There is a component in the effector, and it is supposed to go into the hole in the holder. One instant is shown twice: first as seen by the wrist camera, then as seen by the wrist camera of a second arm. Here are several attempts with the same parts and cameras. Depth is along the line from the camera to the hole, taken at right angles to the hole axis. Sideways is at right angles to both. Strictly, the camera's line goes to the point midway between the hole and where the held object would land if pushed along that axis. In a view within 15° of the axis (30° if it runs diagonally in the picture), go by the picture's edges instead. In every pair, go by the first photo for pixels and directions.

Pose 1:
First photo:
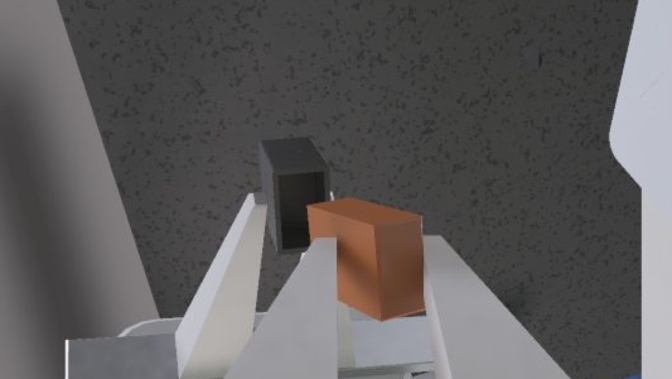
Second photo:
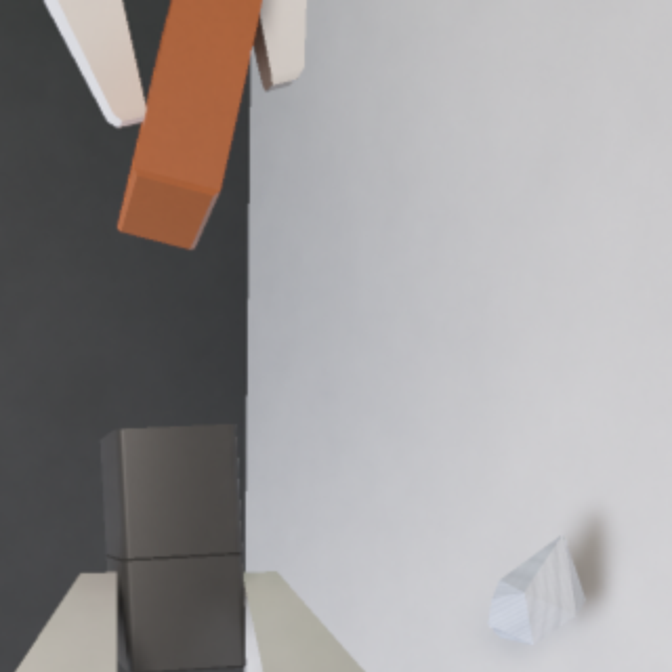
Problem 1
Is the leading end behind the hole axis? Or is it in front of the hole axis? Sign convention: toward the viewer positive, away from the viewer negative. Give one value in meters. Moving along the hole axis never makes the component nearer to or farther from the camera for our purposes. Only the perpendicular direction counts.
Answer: 0.0012

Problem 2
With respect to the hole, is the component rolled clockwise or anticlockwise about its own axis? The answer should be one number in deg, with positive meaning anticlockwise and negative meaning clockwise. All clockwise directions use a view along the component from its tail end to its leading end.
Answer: 0

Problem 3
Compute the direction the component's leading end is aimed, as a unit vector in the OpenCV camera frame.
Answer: [-0.48, -0.18, 0.86]

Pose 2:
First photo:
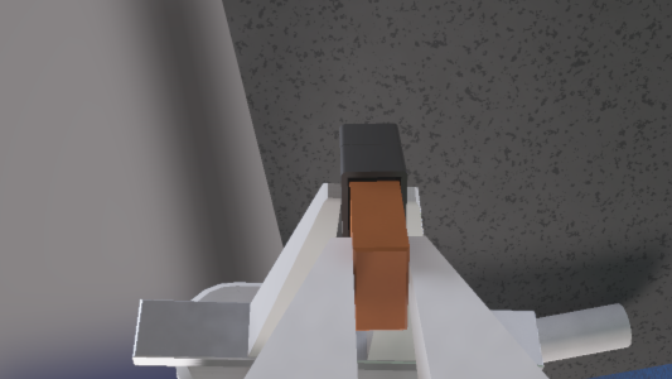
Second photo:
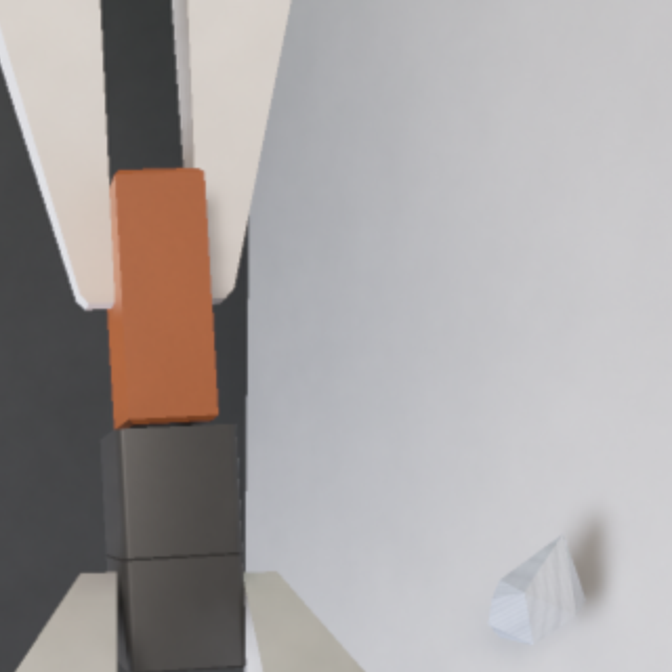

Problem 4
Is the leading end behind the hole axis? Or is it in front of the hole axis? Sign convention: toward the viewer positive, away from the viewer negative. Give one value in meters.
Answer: 0.0001

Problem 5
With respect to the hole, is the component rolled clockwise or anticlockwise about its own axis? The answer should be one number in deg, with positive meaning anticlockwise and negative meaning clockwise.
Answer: 0

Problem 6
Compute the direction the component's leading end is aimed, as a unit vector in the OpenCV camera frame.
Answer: [-0.01, -0.50, 0.87]

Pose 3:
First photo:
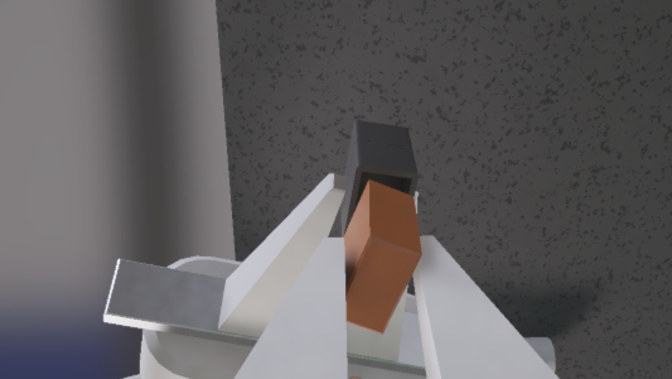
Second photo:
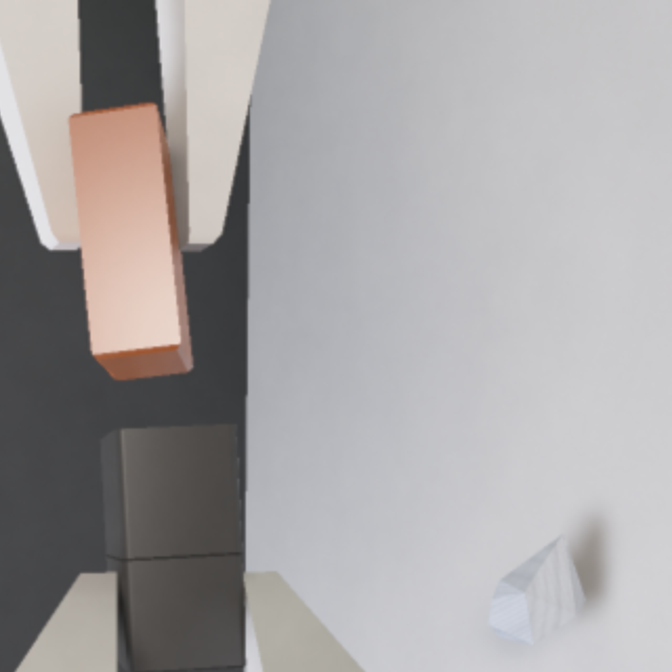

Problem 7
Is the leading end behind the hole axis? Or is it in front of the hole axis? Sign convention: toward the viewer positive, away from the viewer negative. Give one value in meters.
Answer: 0.0020

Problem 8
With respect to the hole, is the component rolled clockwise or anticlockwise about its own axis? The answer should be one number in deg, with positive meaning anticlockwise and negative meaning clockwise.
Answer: -13

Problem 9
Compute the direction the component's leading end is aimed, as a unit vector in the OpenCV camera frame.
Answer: [0.02, -0.44, 0.90]

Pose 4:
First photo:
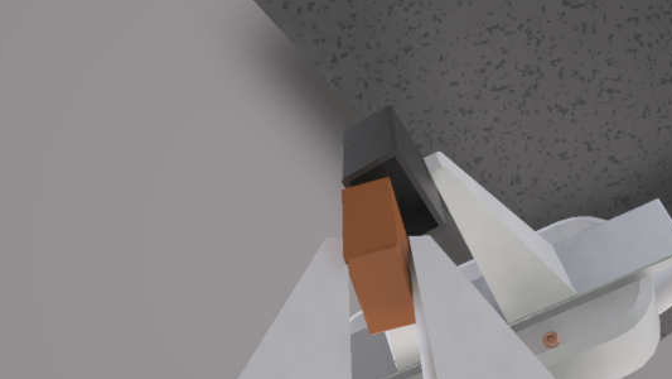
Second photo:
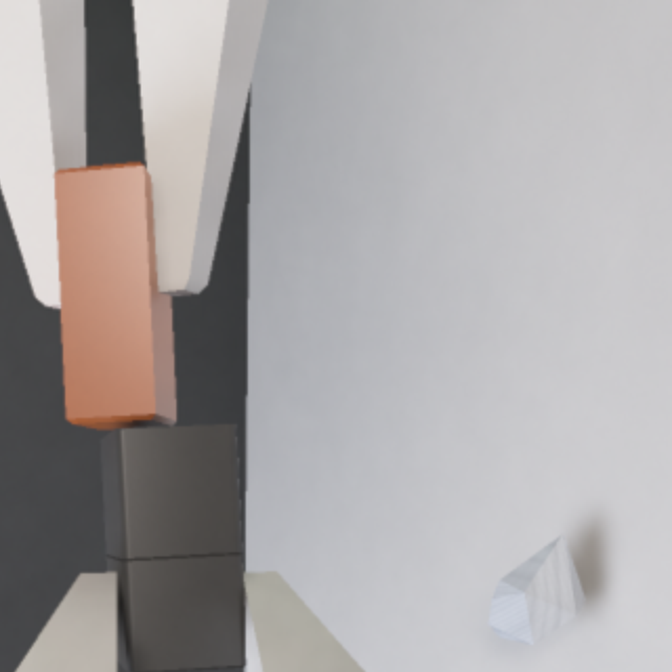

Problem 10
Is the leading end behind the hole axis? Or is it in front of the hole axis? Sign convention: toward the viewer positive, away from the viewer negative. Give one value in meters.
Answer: -0.0025

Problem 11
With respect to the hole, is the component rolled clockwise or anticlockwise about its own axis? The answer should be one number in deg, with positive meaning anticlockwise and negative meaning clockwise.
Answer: -15

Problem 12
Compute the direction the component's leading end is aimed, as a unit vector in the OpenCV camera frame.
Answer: [-0.01, -0.50, 0.87]

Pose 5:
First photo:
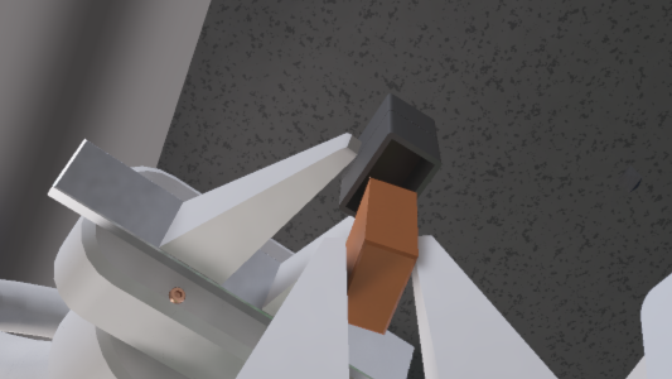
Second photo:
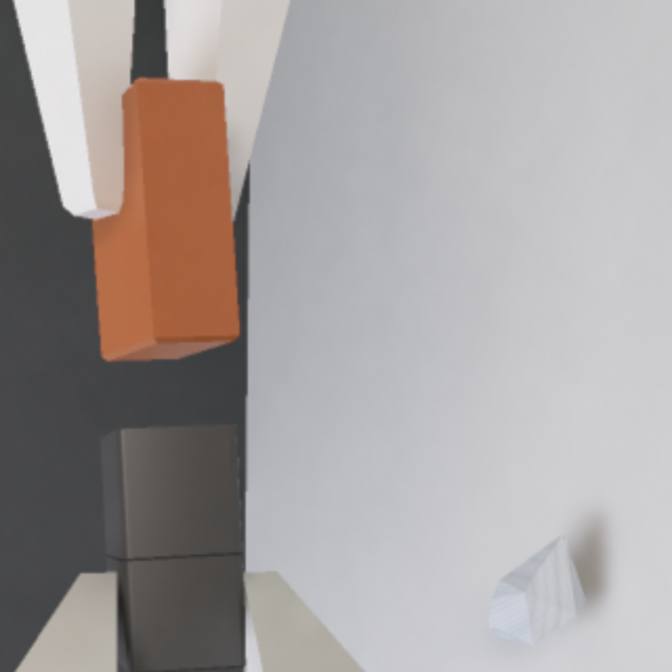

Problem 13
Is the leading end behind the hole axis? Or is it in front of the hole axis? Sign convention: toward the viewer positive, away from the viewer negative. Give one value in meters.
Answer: -0.0041

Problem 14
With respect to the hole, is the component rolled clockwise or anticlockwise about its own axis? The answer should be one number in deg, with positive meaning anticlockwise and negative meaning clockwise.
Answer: 13

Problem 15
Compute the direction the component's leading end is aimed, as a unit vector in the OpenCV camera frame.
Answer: [0.06, -0.48, 0.88]
